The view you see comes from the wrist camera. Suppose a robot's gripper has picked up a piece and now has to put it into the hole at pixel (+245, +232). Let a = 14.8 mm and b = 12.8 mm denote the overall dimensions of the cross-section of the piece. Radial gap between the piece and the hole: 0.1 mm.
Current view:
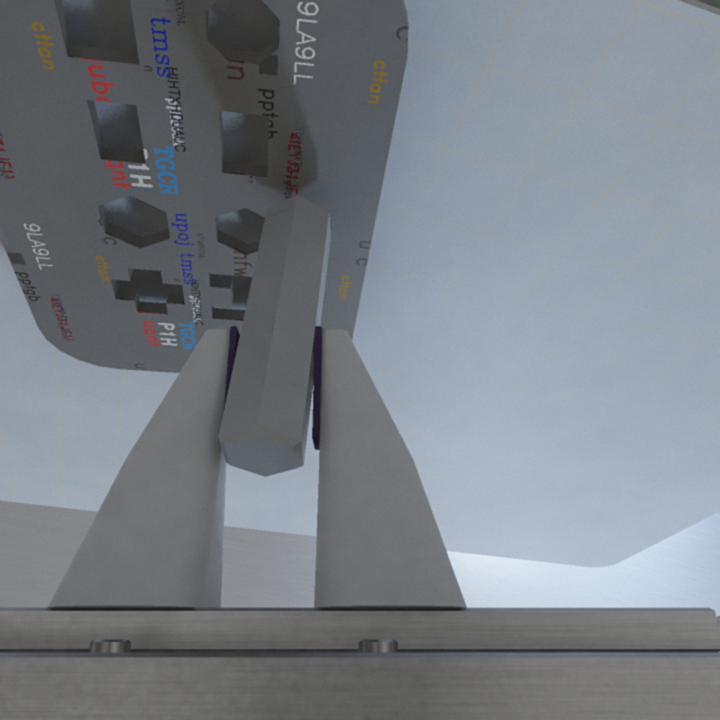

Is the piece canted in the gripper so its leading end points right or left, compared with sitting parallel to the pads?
right
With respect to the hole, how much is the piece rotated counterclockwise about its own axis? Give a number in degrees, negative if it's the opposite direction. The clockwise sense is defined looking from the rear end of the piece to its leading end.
7
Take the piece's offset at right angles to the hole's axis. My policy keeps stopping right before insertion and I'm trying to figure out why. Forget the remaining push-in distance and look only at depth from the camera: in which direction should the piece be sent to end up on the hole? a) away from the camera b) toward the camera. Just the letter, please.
a
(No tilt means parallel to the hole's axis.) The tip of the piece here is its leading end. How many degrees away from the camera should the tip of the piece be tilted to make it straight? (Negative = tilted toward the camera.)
-5°
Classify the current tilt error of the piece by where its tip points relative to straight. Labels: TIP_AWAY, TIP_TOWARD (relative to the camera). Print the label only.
TIP_AWAY
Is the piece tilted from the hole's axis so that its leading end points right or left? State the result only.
right
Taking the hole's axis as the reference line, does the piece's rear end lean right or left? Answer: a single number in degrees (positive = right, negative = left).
-4
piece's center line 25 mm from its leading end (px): (285, 306)
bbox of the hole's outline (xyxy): [215, 208, 275, 254]
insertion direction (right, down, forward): [0.00, -0.83, 0.56]
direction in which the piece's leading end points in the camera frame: [0.05, -0.77, 0.64]
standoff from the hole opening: 5 mm
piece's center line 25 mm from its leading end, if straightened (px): (293, 315)
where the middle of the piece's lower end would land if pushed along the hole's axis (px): (300, 204)
